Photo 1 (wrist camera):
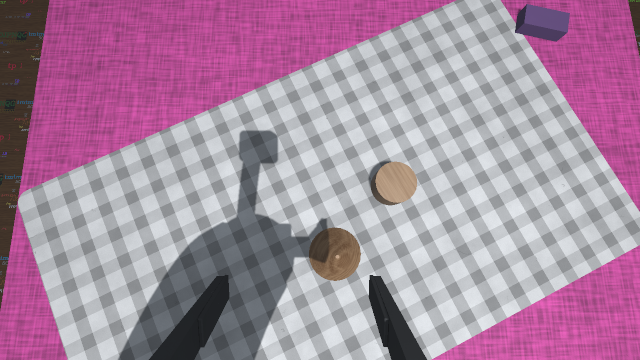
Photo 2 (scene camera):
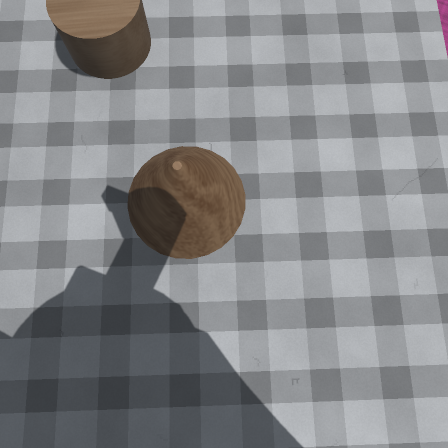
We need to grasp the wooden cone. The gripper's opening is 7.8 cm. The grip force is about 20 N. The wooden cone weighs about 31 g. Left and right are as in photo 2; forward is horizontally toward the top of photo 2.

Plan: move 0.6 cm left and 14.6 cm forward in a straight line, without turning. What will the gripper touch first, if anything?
Nothing
